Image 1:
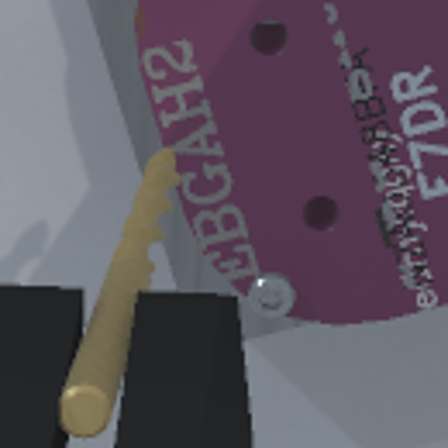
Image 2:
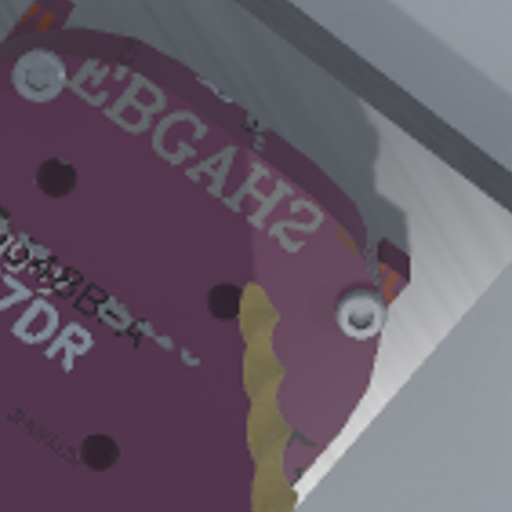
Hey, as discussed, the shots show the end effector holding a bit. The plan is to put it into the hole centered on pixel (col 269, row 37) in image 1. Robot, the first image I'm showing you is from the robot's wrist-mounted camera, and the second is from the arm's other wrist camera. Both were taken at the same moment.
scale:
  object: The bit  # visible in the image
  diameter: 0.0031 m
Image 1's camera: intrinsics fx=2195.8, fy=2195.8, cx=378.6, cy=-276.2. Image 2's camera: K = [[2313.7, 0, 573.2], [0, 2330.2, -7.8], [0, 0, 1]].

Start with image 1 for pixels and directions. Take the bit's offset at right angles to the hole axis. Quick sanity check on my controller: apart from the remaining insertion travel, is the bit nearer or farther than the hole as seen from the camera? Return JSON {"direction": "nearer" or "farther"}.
{"direction": "farther"}
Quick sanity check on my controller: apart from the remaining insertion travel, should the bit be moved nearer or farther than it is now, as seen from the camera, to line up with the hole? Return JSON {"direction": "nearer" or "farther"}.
{"direction": "nearer"}
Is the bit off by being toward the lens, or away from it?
Away from the lens, 4.9 mm.
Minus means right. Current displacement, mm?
7.6 mm
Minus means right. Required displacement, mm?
-7.6 mm
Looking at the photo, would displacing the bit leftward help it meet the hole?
No
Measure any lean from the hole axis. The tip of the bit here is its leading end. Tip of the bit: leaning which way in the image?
Right
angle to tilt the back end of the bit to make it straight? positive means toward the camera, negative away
-9°
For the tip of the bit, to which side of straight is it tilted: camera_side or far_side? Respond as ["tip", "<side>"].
["tip", "far_side"]
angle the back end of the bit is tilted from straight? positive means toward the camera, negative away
+9°
